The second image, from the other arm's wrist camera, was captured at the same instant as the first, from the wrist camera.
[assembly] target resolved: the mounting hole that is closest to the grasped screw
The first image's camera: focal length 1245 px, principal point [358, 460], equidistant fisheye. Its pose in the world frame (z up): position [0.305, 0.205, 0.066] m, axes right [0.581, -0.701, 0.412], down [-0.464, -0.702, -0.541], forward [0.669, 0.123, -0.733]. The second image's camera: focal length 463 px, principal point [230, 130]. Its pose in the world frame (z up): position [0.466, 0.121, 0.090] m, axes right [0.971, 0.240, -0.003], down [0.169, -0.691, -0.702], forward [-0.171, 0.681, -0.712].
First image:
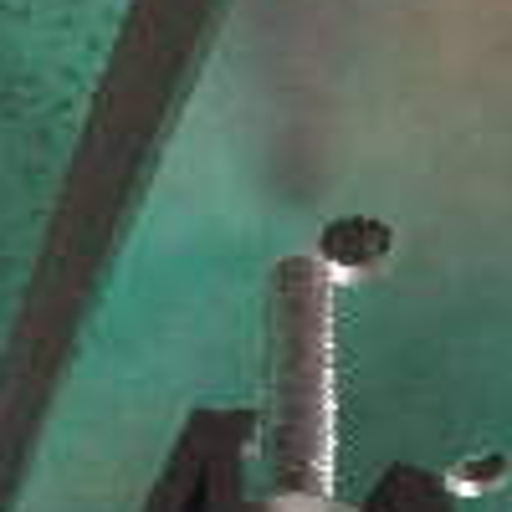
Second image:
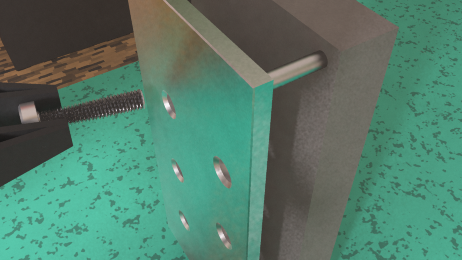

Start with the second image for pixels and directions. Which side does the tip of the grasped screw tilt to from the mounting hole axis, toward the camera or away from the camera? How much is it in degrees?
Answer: toward, 2°
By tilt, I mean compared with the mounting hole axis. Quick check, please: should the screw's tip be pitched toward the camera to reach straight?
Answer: No
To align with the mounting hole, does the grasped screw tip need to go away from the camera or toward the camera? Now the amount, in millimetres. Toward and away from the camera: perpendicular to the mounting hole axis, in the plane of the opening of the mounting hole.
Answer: toward, 5.4 mm
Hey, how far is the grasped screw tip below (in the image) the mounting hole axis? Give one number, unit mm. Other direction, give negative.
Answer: -5.7
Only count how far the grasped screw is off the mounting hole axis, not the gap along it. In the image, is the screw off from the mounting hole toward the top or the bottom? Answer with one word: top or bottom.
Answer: top
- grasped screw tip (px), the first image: [300, 279]
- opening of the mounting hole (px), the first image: [355, 250]
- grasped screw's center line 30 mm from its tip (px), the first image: [296, 488]
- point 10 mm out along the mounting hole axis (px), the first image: [364, 315]
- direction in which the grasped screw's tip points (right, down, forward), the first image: [-0.02, -0.76, 0.66]
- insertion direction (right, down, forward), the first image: [-0.10, -0.83, 0.55]
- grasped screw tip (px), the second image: [142, 98]
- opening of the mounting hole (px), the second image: [168, 104]
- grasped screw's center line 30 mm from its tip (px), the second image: [60, 117]
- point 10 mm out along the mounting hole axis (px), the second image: [144, 114]
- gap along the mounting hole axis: 7.2 mm
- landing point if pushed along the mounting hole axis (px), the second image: [159, 92]
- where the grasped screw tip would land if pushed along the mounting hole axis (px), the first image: [296, 233]
